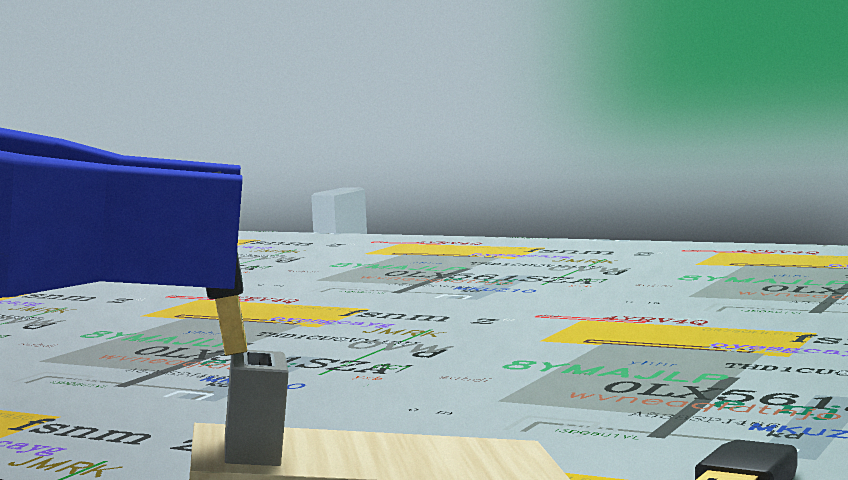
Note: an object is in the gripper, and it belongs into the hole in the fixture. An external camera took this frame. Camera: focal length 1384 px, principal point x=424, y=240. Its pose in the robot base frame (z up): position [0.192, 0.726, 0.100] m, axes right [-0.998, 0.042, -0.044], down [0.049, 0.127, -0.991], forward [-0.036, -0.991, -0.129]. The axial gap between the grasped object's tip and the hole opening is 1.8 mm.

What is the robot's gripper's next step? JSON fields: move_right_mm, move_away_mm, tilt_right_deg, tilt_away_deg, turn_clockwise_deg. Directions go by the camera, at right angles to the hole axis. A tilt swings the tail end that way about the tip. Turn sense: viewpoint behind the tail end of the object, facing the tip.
{"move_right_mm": 4.8, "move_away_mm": 0.0, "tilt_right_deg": 14, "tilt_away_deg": 0, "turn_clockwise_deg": 0}
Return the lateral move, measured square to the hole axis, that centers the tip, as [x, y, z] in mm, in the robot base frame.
[-4.8, -0.3, -0.7]
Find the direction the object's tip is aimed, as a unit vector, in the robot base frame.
[-0.11, 0.00, -0.99]
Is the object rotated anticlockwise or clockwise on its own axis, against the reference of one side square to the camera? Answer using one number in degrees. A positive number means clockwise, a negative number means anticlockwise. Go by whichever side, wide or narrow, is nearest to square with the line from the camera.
1
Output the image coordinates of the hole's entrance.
x=259, y=359
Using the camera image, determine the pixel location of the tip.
x=236, y=348
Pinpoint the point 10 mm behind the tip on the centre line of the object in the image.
x=227, y=300
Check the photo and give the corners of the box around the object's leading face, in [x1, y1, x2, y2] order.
[225, 341, 247, 356]
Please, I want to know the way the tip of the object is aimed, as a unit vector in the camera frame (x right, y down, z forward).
[0.15, 0.98, 0.14]
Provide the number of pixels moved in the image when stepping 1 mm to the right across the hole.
5.0
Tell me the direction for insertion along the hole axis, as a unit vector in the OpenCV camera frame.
[-0.09, 0.99, 0.11]
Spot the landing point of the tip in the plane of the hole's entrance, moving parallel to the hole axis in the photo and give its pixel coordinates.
x=235, y=357
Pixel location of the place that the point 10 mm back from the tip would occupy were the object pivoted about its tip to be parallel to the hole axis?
x=239, y=299
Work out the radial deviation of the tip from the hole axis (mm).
4.8 mm
